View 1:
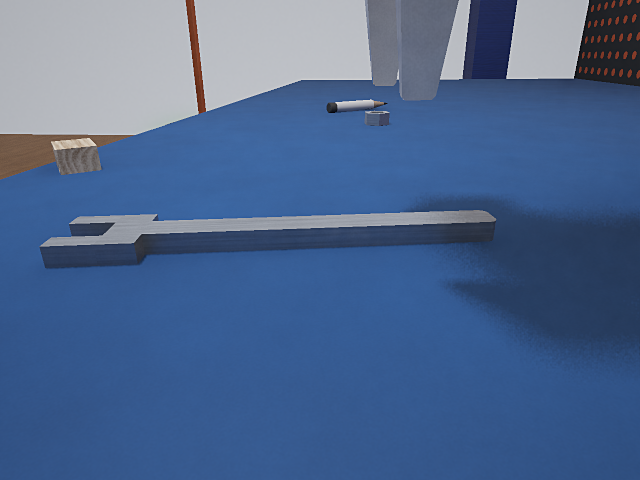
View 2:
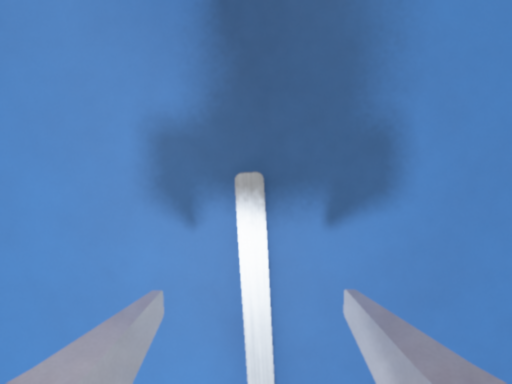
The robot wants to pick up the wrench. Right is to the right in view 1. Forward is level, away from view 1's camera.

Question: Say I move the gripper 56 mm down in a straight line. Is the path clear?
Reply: Yes.
